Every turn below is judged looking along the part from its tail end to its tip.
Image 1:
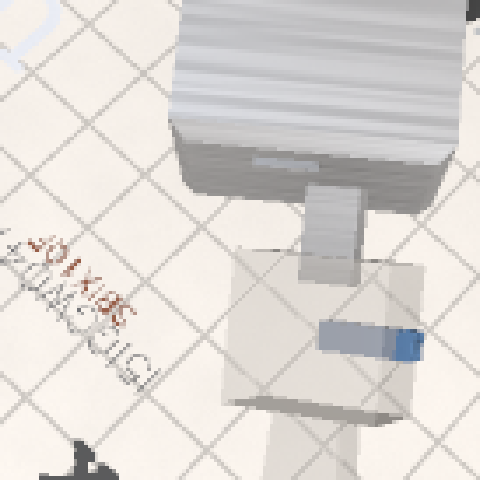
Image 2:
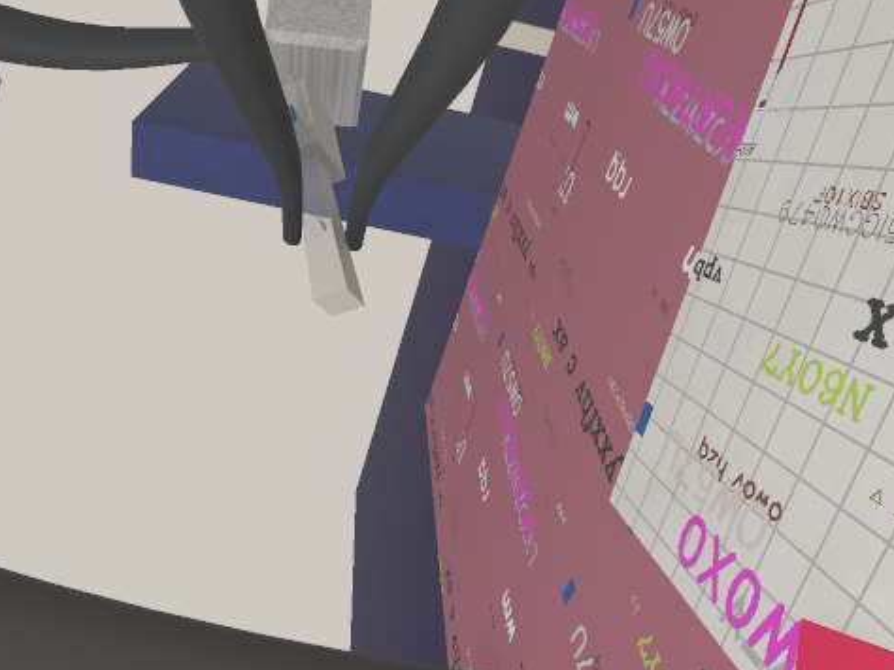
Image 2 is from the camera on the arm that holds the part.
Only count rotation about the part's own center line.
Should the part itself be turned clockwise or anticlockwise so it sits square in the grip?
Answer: Clockwise
